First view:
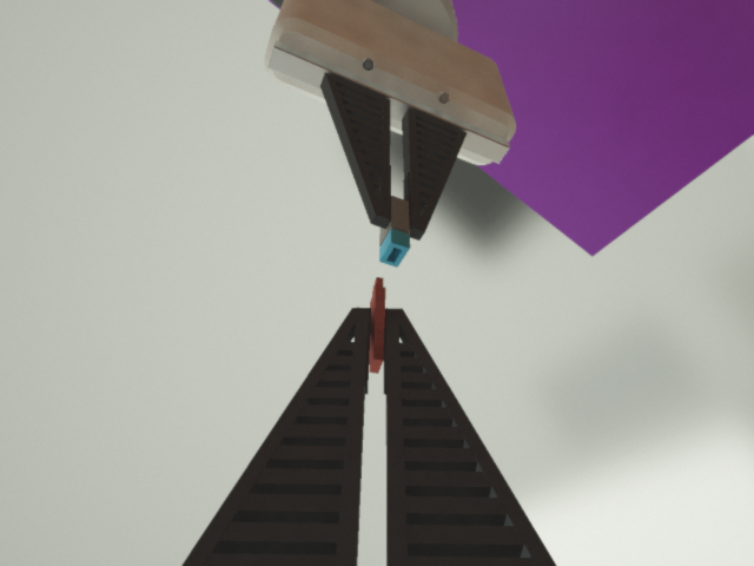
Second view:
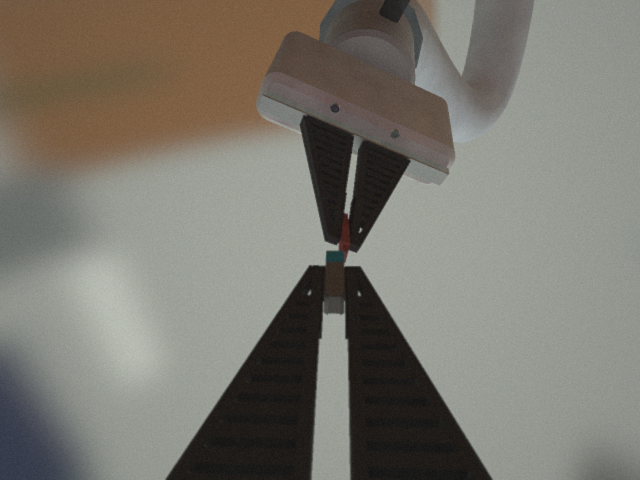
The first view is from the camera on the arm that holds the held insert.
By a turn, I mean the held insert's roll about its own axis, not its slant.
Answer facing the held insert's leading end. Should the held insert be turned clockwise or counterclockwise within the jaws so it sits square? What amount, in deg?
clockwise, 11°

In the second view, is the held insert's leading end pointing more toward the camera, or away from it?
toward

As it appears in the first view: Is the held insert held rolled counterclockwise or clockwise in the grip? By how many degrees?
clockwise, 11°

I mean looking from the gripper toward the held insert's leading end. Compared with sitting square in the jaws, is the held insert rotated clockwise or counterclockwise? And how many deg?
clockwise, 11°
